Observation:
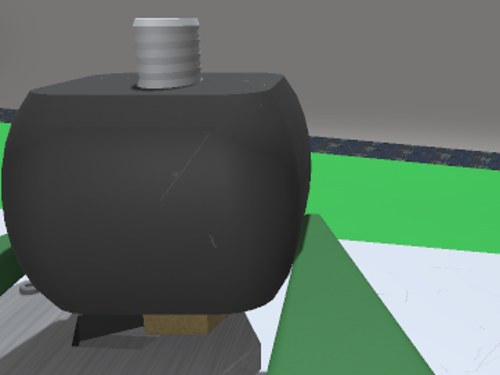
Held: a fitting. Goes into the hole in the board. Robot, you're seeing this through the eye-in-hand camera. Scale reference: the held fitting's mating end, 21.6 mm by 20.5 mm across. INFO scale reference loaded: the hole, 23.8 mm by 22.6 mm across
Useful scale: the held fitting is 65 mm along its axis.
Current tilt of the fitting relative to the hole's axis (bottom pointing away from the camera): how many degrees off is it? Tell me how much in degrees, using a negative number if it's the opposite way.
-1

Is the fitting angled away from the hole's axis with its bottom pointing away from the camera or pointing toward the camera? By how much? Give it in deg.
toward, 1 degree

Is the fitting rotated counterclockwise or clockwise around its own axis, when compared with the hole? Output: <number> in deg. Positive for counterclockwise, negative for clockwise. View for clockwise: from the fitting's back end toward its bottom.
1

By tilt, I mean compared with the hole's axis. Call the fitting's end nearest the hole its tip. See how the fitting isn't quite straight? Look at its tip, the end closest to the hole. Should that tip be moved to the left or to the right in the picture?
Left

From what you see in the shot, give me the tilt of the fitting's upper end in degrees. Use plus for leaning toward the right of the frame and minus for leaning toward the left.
-2°
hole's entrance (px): [123, 325]
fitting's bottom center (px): [187, 316]
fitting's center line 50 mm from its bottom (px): [172, 91]
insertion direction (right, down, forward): [-0.04, 0.97, 0.25]
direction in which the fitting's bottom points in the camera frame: [0.00, 0.97, 0.25]
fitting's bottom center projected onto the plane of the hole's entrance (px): [187, 326]
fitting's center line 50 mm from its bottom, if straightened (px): [180, 91]
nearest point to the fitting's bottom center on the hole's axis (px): [122, 315]
